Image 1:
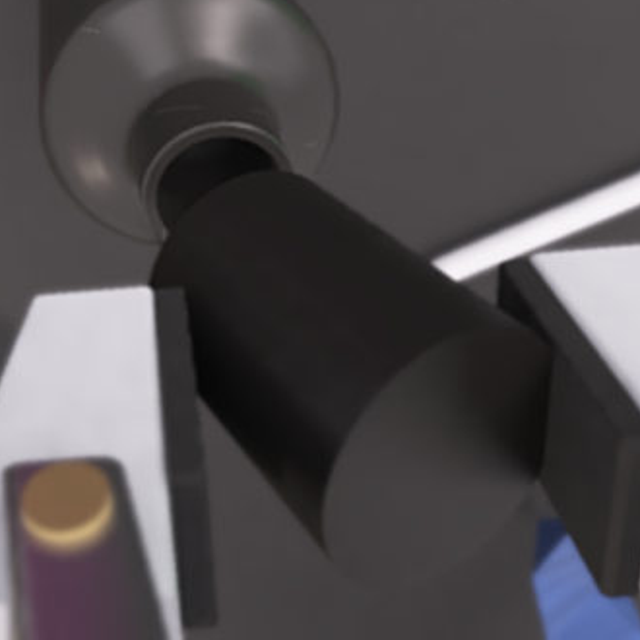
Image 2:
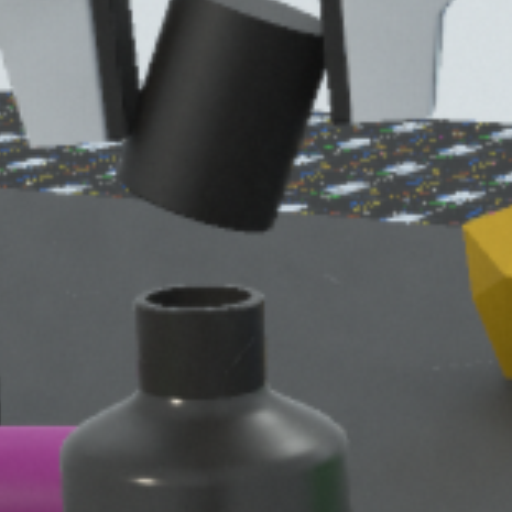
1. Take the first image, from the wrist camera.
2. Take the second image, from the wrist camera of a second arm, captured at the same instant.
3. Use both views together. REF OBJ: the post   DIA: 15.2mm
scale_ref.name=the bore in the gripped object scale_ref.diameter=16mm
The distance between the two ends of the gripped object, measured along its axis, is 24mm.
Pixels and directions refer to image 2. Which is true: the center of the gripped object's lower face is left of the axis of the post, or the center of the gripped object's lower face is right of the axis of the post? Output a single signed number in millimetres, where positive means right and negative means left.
-0.1
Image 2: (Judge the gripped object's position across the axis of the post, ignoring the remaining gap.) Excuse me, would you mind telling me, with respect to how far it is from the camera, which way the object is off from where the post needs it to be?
Too near the camera
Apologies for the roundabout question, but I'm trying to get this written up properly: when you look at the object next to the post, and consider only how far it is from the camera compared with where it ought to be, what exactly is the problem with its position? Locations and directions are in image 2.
It's too close to the camera
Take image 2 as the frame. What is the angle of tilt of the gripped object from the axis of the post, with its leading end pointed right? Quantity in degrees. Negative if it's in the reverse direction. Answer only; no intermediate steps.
-20
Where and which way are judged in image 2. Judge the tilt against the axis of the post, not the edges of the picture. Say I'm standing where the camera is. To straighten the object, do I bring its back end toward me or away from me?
Away
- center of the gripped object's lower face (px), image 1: [246, 273]
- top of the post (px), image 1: [220, 195]
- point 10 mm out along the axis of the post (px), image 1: [242, 253]
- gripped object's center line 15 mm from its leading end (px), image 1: [360, 379]
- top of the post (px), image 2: [198, 296]
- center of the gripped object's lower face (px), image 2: [194, 201]
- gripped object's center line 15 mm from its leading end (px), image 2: [234, 78]
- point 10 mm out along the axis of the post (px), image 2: [195, 212]
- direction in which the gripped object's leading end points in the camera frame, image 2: [-0.33, 0.89, 0.31]
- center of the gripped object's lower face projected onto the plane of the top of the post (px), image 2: [198, 298]
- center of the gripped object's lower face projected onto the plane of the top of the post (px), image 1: [221, 205]
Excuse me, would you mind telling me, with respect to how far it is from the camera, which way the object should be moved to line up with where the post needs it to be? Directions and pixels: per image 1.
Nearer the camera
